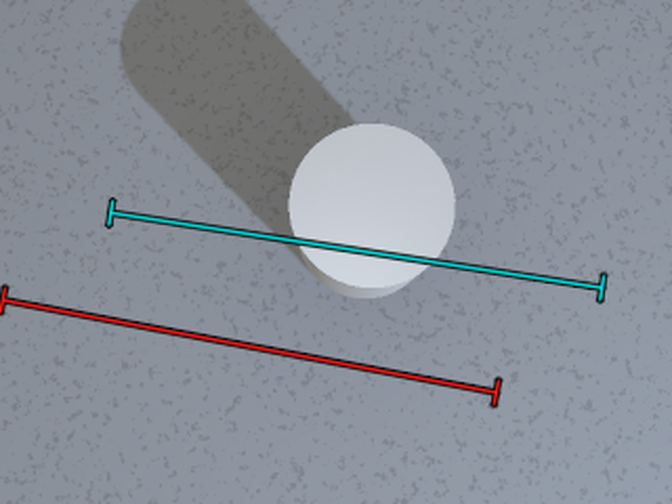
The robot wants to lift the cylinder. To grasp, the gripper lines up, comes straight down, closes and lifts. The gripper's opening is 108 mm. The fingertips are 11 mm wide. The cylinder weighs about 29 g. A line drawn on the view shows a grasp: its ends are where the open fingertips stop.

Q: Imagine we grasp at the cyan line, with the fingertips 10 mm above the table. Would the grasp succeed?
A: Yes
